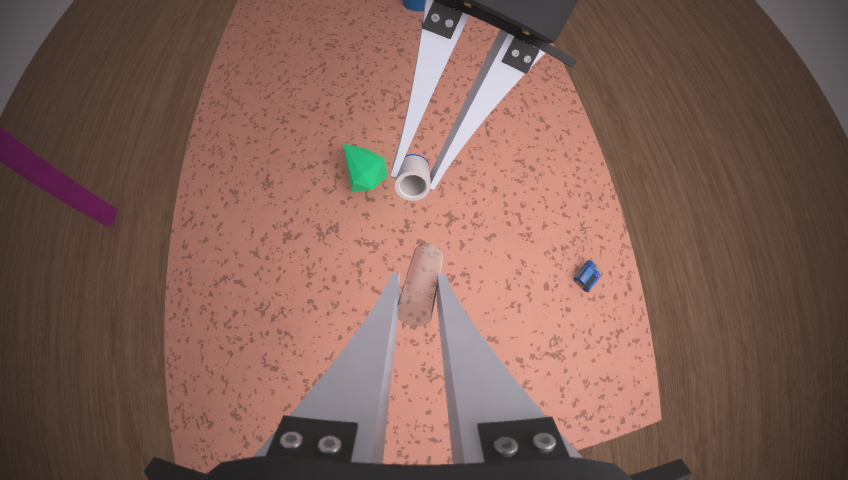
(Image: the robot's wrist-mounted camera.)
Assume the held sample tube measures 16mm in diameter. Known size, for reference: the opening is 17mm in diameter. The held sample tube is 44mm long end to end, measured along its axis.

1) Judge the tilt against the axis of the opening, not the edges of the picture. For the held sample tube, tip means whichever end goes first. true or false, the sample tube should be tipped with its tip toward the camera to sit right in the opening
true
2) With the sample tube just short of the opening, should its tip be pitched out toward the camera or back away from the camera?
Out toward the camera
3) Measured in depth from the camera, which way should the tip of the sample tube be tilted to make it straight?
Toward the camera
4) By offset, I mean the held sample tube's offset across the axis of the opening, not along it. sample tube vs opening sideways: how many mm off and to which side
9.5 mm, right
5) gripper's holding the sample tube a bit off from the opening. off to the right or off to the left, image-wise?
to the right
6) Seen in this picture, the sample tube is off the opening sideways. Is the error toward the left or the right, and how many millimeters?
Toward the right, 9.5 mm
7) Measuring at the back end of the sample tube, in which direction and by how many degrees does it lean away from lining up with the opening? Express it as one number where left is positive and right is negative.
+9°
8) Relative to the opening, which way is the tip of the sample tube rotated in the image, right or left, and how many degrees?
Right, 9 degrees
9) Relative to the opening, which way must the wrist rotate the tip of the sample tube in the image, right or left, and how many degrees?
Left, 9 degrees
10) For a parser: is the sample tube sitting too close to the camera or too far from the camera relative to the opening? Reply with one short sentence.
It is too close to the camera.
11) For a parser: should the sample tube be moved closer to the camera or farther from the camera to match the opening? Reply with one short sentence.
It should be moved farther from the camera.
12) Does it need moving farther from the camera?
Yes.
